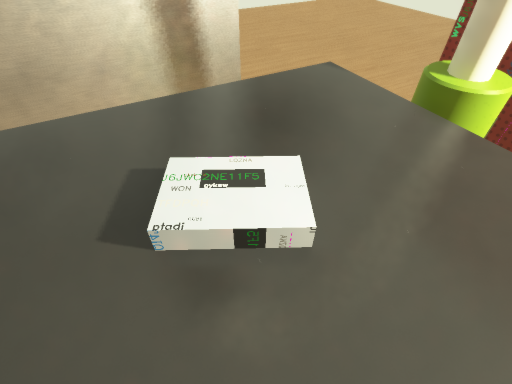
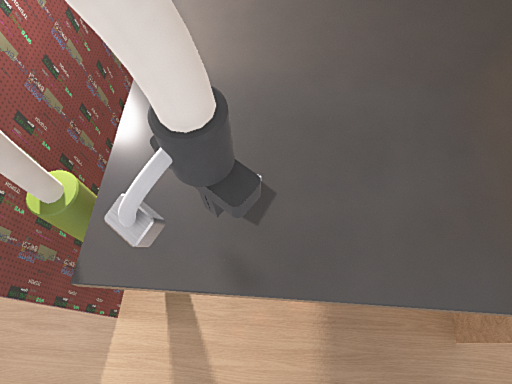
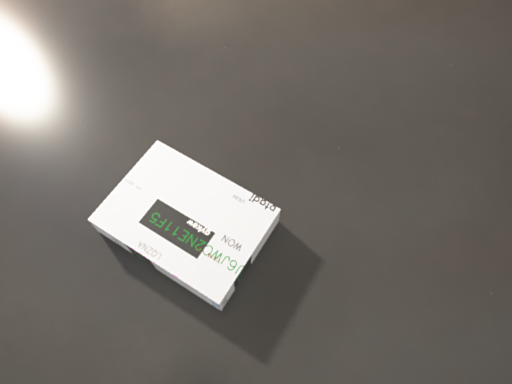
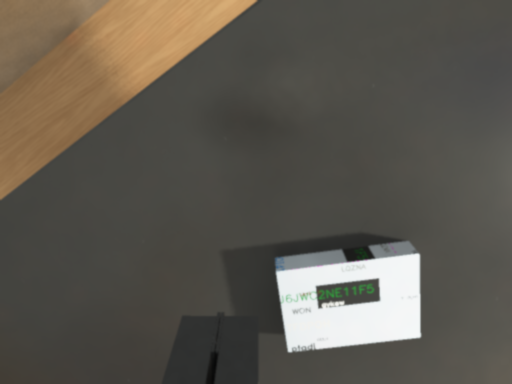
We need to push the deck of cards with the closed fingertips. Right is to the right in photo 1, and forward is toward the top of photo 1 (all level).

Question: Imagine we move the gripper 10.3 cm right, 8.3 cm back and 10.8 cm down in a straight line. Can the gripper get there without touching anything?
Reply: Yes.
